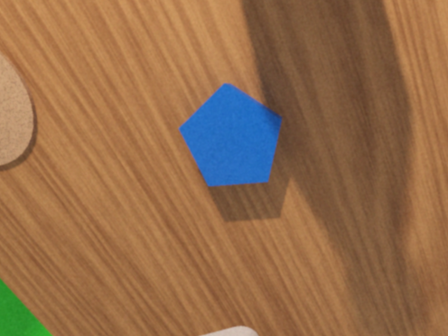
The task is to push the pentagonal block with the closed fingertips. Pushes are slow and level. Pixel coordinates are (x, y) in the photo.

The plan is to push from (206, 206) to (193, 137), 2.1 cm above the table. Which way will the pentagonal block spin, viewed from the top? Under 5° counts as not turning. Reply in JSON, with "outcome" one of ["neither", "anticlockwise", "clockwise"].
{"outcome": "clockwise"}
